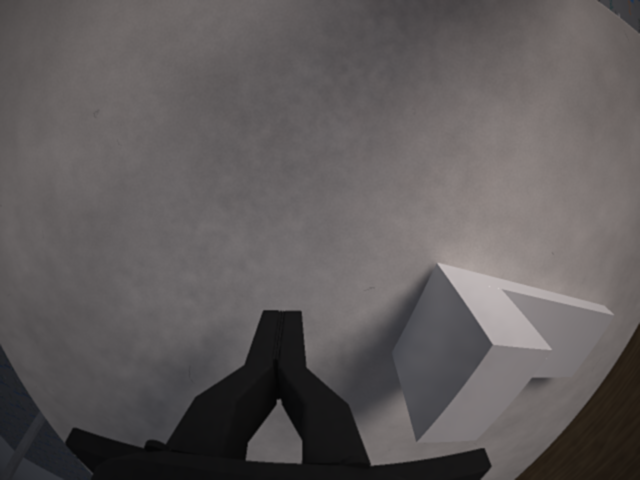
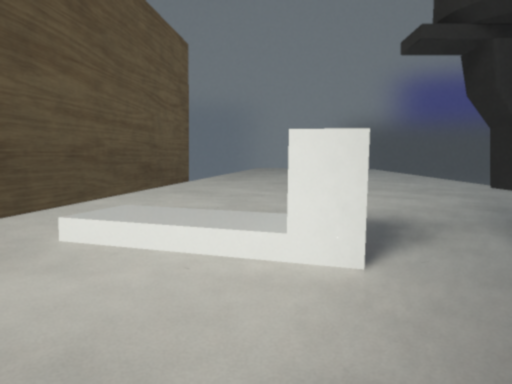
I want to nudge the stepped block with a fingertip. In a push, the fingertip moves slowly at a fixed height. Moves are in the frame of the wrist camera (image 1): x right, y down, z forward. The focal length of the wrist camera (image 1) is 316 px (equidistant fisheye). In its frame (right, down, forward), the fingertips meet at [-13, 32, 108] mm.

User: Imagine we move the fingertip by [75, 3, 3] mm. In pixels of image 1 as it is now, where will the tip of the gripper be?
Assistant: [478, 328]

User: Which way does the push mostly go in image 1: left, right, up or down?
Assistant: right

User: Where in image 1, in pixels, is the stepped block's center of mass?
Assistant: [504, 345]

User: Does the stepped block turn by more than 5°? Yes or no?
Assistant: Yes

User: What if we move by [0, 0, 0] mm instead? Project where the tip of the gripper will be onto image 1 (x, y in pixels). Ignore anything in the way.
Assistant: [283, 332]
